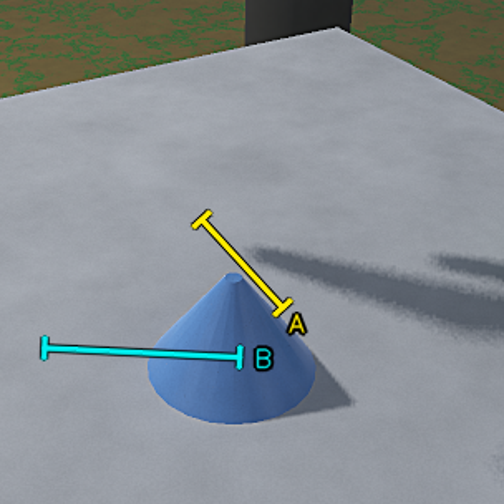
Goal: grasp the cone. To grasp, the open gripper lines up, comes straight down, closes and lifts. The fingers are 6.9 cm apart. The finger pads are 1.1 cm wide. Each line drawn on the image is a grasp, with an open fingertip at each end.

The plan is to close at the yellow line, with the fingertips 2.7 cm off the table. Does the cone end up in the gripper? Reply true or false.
false
